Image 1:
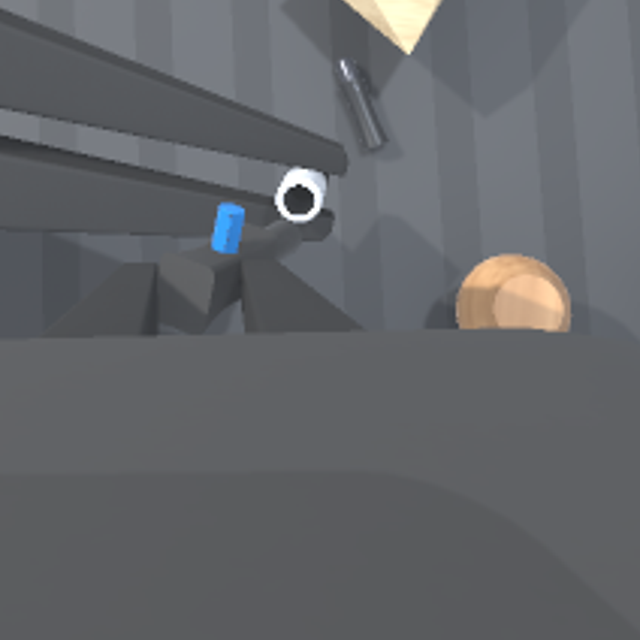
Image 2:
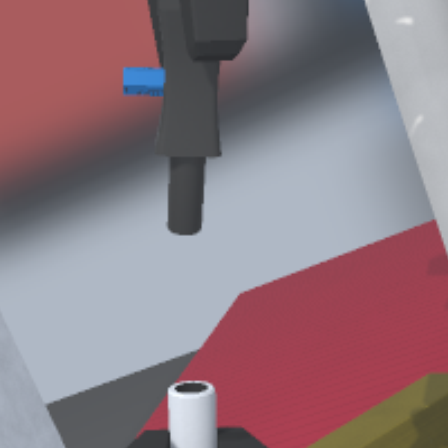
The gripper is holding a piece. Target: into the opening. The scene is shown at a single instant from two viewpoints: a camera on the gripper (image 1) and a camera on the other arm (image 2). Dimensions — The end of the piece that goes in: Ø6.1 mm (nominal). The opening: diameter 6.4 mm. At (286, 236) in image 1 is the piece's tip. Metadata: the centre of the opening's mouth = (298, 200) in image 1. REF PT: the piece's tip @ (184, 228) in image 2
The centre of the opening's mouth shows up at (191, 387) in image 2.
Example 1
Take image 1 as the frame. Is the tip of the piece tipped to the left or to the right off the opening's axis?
right
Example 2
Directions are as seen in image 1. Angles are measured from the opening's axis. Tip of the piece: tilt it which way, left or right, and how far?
19° to the left
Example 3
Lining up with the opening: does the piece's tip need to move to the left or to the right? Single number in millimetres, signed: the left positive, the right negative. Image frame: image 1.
+0.1
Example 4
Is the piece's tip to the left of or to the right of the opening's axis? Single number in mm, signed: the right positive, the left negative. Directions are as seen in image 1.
+0.1
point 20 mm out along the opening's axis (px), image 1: (290, 223)
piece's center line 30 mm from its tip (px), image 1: (203, 282)
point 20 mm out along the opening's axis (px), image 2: (187, 282)
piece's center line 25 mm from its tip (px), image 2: (190, 82)
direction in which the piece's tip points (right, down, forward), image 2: [-0.02, 0.80, 0.59]
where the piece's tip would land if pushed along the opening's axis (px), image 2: (191, 387)
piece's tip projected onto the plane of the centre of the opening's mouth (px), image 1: (299, 200)
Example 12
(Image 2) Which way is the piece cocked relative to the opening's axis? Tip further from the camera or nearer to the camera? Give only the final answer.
further
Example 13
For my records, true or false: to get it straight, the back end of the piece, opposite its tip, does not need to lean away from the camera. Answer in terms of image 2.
False
